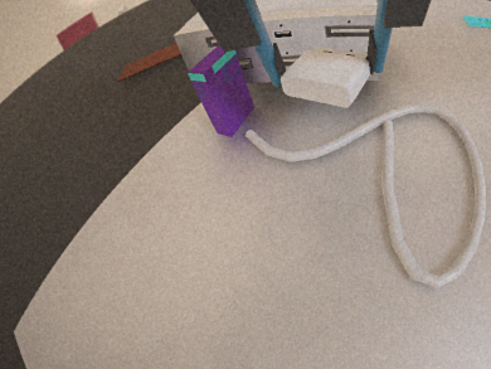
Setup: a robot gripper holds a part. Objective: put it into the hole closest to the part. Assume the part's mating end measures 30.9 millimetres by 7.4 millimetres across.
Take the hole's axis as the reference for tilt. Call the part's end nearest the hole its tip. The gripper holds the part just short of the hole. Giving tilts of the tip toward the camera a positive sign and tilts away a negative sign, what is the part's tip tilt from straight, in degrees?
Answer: +4.3°
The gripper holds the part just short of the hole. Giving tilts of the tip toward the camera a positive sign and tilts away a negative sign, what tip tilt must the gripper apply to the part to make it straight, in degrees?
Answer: -4.3°
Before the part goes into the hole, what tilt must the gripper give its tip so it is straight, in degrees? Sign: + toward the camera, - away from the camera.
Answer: -4.3°
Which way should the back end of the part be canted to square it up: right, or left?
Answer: It should be canted right.
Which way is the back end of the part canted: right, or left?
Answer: It's canted left.
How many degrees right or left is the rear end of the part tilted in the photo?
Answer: 16.8° left.
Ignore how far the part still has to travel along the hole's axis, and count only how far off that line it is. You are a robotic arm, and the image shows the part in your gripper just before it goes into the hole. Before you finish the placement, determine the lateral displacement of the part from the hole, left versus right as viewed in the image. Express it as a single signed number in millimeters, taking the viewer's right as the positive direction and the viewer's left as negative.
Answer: -1 mm
